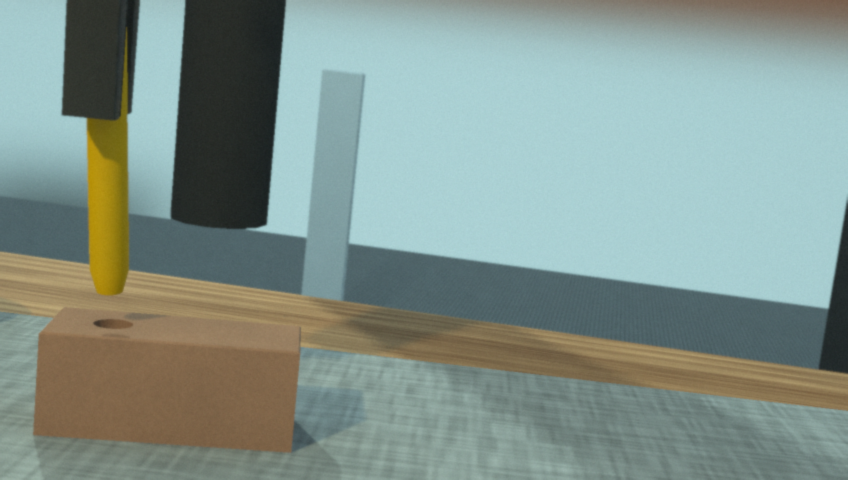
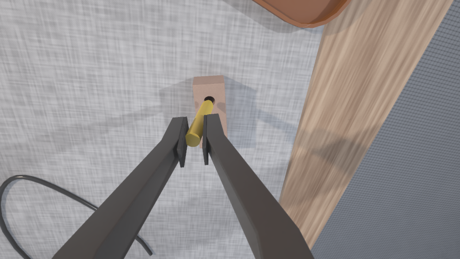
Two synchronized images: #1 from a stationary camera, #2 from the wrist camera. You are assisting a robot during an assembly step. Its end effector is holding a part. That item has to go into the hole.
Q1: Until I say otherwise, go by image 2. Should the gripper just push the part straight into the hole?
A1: Not yet. Tilt the part's tail end 8° to the right and 2° further from the camera, pivoting on its tip. Move the part 0.001 m to the right and 0.001 m further from the camera. Then guide it straight in.
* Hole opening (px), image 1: (113, 323)
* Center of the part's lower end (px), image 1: (109, 291)
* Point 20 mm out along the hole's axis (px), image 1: (119, 229)
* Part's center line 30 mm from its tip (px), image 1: (107, 149)
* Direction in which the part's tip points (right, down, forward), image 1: [-0.07, 0.95, 0.30]
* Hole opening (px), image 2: (209, 101)
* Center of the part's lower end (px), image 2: (208, 103)
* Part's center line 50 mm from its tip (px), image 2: (194, 136)
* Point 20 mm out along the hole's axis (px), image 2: (209, 112)
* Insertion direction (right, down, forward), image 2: [-0.07, -0.47, 0.88]
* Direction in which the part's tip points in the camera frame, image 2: [0.07, -0.43, 0.90]
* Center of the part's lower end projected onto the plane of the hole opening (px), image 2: (208, 100)
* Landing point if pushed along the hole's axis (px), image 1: (107, 324)
